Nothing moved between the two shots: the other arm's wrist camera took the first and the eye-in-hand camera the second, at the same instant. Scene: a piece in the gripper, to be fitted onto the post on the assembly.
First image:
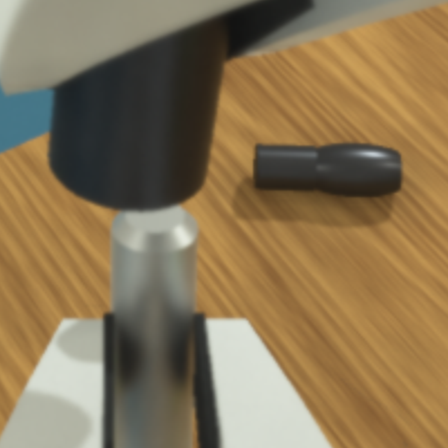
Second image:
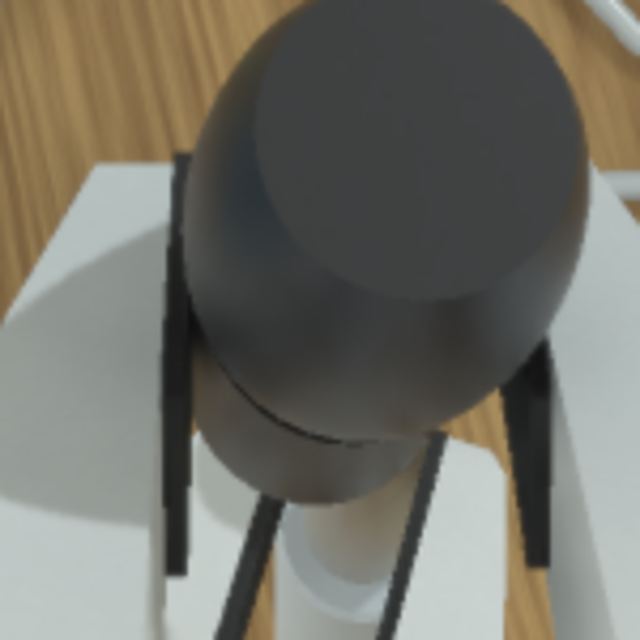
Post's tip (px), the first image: (155, 215)
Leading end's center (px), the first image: (127, 163)
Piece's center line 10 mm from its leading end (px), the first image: (137, 82)
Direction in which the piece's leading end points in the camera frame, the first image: [-0.10, 0.90, 0.41]
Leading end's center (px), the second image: (313, 363)
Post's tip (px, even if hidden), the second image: (383, 334)
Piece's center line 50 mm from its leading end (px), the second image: (408, 149)
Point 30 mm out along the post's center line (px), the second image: (400, 179)
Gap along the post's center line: 10.6 mm
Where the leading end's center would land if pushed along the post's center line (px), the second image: (311, 409)
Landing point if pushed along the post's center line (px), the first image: (126, 248)
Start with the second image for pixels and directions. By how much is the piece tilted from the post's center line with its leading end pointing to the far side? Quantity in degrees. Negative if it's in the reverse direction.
+5
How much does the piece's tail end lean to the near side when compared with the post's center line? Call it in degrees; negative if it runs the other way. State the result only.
+5
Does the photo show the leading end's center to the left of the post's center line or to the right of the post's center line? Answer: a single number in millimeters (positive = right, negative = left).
-4.4
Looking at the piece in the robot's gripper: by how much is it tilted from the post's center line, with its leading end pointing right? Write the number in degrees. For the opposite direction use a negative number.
-5
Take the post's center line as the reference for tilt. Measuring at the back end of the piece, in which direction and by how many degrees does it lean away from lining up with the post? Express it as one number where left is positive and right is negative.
-5°
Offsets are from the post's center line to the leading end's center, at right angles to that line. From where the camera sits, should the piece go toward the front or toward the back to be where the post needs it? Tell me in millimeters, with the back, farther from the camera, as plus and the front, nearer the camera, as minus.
+5.4 mm
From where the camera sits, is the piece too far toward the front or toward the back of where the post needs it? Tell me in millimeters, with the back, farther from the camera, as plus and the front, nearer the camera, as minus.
-5.4 mm
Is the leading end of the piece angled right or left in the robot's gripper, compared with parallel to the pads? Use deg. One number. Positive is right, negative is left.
-4
